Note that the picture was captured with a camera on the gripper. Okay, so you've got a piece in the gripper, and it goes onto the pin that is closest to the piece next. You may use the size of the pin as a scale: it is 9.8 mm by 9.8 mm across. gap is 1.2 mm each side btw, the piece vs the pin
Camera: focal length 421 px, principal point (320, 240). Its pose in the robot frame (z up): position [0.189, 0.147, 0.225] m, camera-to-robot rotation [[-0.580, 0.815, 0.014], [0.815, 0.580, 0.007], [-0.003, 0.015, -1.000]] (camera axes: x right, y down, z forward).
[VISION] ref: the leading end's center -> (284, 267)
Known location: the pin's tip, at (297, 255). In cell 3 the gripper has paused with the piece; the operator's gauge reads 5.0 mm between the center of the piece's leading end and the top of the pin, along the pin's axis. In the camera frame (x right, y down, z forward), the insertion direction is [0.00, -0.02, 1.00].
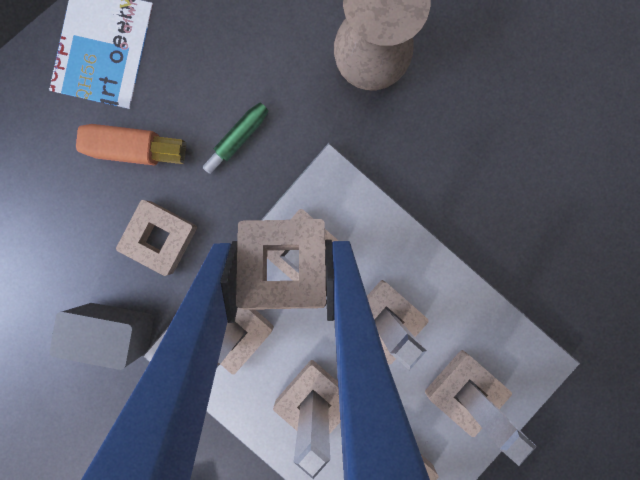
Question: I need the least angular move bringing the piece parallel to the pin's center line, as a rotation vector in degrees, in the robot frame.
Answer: [-9, 10, 0]

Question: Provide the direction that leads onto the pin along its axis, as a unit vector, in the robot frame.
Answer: [0.00, 0.00, -1.00]

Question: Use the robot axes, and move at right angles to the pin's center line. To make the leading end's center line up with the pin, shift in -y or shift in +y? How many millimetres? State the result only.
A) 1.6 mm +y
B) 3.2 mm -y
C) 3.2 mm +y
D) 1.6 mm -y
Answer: A

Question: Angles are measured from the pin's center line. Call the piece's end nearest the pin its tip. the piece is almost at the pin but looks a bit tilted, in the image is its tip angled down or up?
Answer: its tip is angled down.

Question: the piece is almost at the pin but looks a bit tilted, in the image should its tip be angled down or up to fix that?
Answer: its tip should be angled up.

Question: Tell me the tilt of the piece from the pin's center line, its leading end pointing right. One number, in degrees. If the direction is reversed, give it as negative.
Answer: 1

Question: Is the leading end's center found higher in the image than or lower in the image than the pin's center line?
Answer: lower

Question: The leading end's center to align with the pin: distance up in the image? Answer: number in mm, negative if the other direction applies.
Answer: 3.8

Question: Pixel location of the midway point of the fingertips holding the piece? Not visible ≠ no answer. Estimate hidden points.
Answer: (283, 259)

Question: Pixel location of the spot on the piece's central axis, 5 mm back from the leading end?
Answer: (282, 264)

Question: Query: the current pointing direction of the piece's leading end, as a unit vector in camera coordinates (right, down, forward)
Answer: [0.03, 0.22, 0.98]

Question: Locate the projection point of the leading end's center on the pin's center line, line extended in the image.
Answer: (297, 256)

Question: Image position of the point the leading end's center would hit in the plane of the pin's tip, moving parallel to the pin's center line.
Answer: (285, 265)

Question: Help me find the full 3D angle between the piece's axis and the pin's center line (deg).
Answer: 13 degrees
